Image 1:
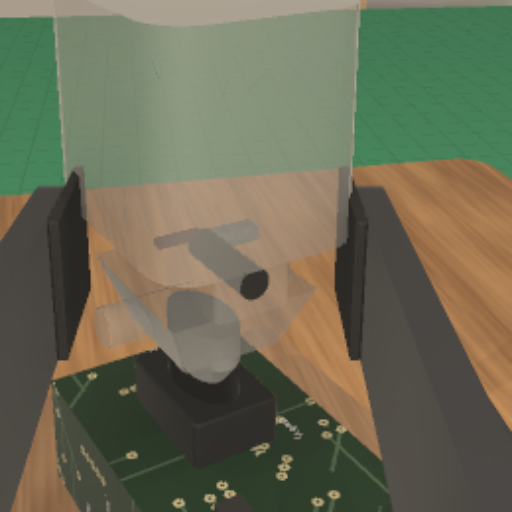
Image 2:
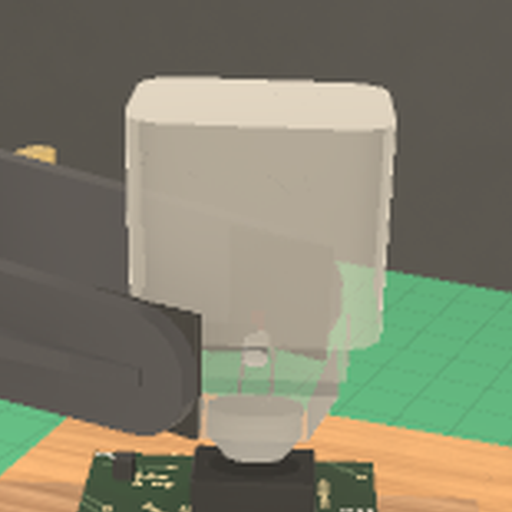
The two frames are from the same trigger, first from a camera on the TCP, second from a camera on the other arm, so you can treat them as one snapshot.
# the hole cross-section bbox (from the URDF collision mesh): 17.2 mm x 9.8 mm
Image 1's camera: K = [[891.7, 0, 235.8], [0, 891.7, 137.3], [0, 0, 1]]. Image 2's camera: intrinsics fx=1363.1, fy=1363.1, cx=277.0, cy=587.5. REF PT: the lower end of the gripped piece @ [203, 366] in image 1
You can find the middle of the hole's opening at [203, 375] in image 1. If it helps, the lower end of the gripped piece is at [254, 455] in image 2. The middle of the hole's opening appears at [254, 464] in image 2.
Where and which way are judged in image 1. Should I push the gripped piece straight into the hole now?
Yes. It's lined up and straight, so guide it straight in.

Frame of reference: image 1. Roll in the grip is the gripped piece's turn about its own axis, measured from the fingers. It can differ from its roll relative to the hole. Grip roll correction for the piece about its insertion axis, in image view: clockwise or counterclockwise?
clockwise

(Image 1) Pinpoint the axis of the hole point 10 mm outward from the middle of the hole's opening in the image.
[202, 322]

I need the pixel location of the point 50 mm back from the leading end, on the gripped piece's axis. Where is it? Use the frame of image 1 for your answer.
[199, 69]

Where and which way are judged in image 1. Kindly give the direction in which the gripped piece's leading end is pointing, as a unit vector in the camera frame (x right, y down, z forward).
[0.00, 0.94, 0.33]

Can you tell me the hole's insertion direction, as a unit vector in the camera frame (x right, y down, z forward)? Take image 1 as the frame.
[0.00, 0.95, 0.32]

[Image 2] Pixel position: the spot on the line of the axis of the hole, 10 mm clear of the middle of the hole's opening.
[255, 413]

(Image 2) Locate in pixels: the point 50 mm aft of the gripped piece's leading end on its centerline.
[260, 174]

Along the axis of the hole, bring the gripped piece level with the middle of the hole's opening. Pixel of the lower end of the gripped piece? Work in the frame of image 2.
[253, 464]

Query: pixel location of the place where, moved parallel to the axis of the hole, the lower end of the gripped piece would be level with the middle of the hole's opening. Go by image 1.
[203, 375]
